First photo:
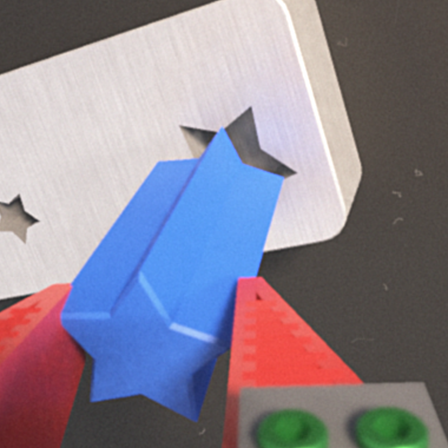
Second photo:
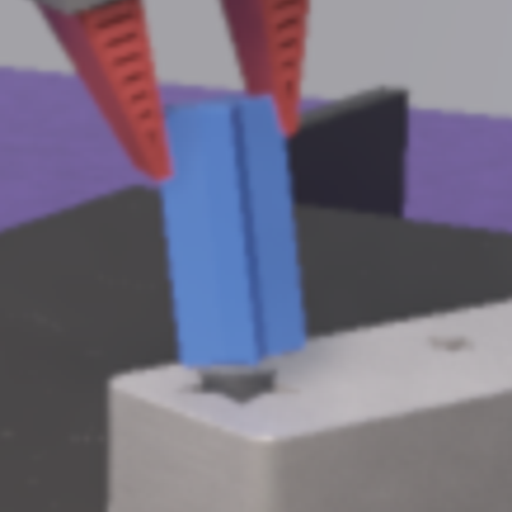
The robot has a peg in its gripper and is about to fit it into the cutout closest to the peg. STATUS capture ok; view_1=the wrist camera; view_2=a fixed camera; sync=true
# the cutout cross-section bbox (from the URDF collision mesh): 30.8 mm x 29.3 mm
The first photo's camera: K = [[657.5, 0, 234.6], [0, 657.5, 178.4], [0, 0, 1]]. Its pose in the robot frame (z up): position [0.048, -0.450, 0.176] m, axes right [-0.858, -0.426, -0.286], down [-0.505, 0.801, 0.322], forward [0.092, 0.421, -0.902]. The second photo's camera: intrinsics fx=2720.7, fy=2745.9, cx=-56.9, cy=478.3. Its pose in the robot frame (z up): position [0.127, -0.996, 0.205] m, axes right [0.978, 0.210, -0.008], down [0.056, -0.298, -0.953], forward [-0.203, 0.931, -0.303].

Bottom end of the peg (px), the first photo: (219, 186)
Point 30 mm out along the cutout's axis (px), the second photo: (242, 258)
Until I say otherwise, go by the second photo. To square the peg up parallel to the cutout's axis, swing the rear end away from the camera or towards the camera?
Towards
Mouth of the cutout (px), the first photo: (231, 167)
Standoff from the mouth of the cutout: 6 mm
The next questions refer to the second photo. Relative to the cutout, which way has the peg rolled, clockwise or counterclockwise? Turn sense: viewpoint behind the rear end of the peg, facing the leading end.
Counterclockwise
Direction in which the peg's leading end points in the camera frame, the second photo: [0.13, 0.97, 0.22]
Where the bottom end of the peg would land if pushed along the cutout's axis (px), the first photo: (227, 178)
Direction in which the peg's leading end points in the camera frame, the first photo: [0.19, -0.43, 0.88]
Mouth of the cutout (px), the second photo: (238, 385)
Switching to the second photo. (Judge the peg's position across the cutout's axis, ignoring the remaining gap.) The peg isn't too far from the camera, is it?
Yes, it is.
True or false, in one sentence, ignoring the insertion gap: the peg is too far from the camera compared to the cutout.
True, it is too far from the camera.
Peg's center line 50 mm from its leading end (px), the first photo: (157, 320)
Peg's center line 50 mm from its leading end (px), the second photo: (215, 141)
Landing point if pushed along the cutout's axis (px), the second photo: (238, 382)
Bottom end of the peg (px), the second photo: (239, 356)
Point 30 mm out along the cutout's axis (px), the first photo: (187, 213)
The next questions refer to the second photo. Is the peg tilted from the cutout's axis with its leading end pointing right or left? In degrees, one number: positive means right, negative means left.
7.5
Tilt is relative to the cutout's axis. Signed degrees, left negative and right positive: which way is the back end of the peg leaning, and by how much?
-7.5°
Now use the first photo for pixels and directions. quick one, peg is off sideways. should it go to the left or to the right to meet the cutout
to the right
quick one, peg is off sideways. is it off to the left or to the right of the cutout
to the left
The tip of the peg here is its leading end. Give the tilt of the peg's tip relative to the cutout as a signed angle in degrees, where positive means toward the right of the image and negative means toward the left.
-5.6°
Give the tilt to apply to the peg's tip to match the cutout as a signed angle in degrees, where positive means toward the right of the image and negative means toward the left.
+5.6°
